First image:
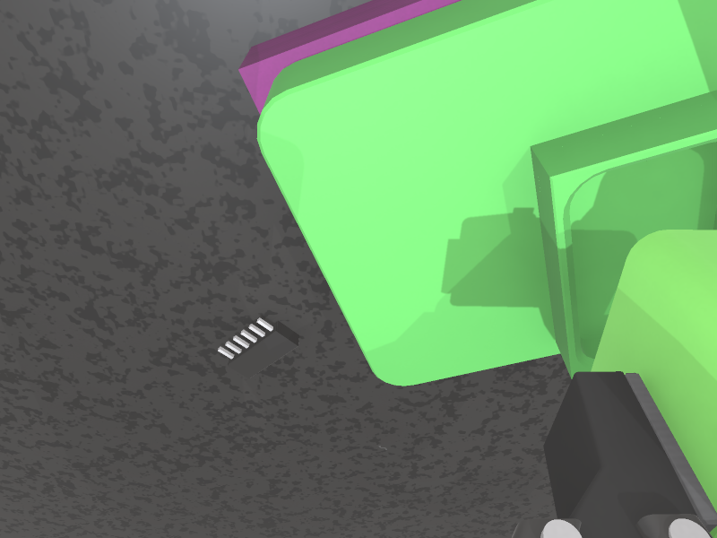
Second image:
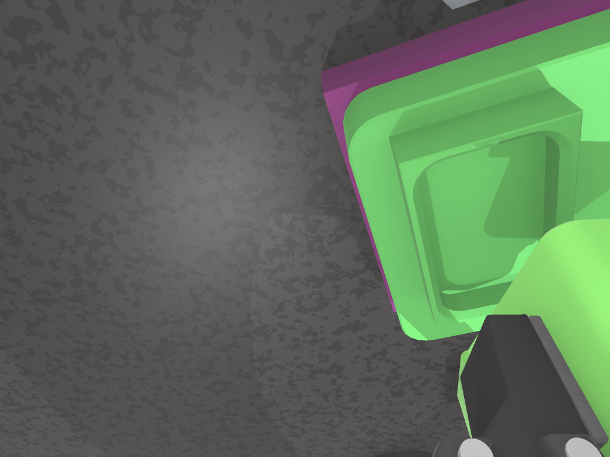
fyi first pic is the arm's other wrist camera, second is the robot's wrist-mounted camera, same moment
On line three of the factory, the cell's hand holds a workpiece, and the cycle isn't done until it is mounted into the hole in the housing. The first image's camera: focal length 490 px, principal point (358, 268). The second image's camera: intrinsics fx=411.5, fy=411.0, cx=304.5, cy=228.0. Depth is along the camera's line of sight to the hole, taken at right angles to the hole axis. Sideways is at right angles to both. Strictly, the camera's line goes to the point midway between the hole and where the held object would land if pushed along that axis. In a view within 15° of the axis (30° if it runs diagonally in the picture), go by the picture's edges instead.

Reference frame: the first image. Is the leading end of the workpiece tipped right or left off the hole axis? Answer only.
Left
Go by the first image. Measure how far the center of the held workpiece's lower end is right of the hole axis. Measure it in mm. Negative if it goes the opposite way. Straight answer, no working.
-6.6
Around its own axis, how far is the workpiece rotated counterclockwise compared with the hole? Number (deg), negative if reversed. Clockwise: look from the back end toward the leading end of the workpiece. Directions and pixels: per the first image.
-19
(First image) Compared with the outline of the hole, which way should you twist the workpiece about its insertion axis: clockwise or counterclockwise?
Twist it counterclockwise.
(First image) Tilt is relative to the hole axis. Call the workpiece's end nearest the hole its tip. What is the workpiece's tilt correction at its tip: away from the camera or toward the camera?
The tip needs 8° toward the camera.
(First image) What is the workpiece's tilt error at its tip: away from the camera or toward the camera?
The tip is off by 8° away from the camera.
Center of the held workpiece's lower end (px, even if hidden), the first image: (671, 357)
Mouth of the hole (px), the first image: (655, 274)
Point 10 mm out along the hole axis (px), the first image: (676, 304)
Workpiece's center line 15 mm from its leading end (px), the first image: (715, 414)
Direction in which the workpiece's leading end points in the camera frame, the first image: [0.04, -0.51, 0.86]
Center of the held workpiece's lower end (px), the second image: (560, 299)
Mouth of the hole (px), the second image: (494, 242)
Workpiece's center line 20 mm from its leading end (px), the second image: (606, 382)
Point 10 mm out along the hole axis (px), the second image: (508, 267)
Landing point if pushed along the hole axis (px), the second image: (520, 236)
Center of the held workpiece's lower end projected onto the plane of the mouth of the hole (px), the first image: (623, 282)
